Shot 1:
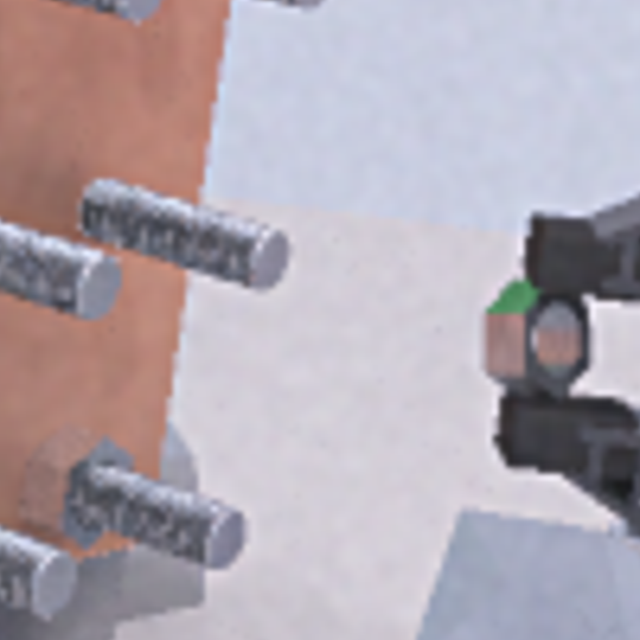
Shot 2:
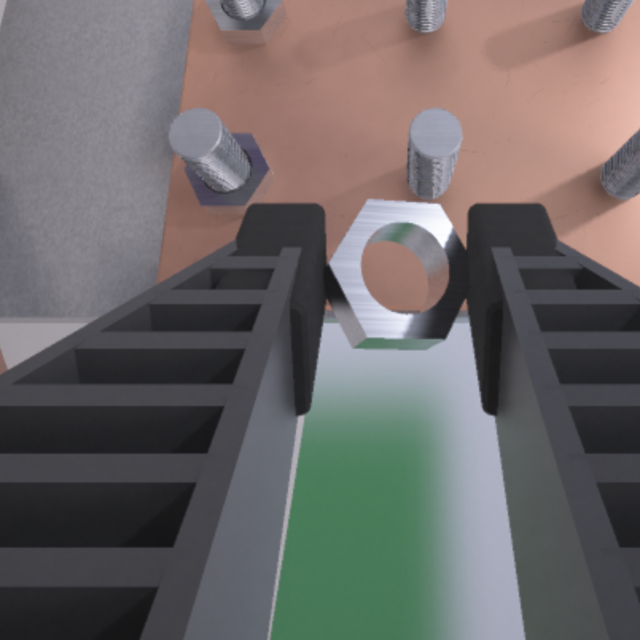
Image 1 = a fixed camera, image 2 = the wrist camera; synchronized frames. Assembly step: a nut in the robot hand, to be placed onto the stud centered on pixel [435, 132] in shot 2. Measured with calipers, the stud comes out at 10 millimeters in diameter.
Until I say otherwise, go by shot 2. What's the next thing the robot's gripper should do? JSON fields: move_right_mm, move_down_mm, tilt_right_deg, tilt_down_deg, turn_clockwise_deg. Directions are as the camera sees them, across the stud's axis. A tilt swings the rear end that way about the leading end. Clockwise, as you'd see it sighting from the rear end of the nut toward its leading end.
{"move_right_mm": 8.3, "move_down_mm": -28.9, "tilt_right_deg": -15, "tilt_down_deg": 7, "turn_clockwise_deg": 0}
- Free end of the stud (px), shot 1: (272, 261)
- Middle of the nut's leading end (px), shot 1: (515, 338)
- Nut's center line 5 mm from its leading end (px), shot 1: (540, 338)
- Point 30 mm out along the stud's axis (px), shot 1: (433, 310)
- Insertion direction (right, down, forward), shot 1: [-0.83, -0.17, 0.52]
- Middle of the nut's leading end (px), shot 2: (387, 283)
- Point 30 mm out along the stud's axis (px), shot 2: (446, 68)
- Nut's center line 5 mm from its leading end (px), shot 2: (397, 273)
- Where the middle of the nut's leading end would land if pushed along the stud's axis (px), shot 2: (389, 300)
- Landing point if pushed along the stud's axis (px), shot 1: (372, 295)
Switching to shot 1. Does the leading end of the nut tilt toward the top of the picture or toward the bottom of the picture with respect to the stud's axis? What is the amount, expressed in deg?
Down, 13°
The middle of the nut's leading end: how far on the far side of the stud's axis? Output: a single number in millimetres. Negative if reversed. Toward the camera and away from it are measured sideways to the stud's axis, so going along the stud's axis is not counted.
30.0
